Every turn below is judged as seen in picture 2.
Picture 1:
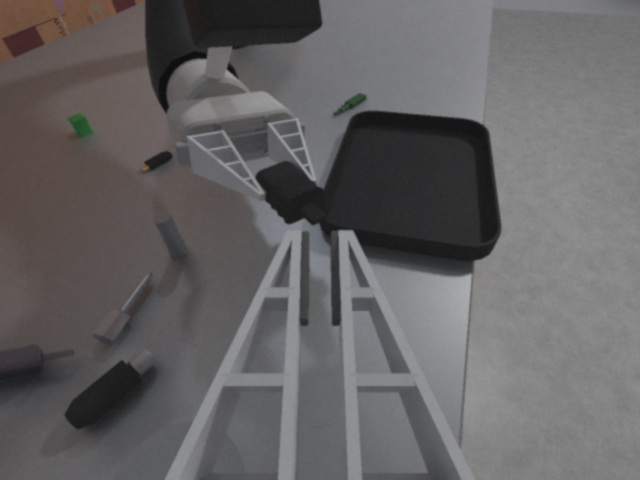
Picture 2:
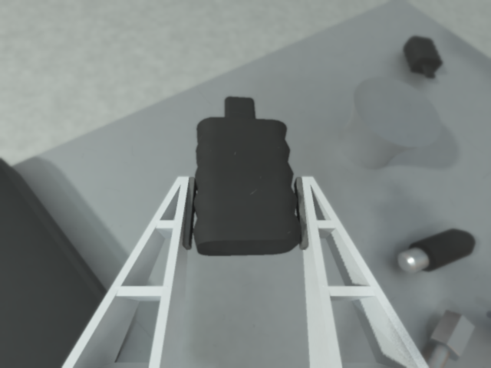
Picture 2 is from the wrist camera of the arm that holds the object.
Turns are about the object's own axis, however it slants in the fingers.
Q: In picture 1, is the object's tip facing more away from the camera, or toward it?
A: toward
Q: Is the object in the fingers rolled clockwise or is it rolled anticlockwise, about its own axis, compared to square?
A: clockwise
